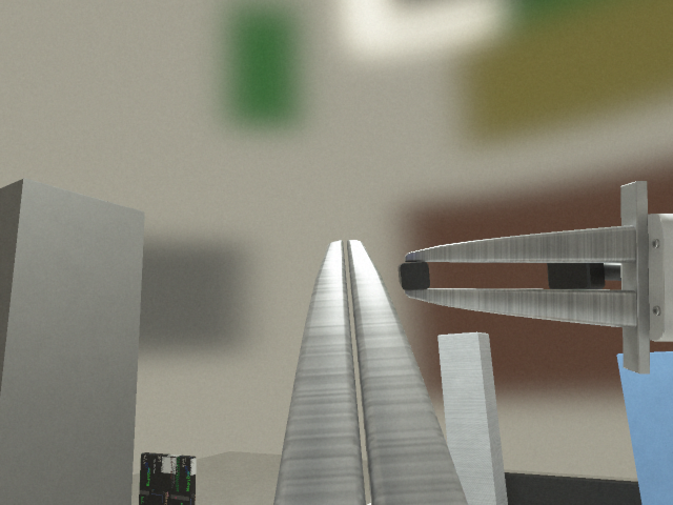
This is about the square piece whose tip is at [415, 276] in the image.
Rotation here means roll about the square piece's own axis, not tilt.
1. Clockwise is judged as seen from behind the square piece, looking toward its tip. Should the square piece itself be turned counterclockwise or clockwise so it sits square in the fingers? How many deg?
5 degrees counterclockwise
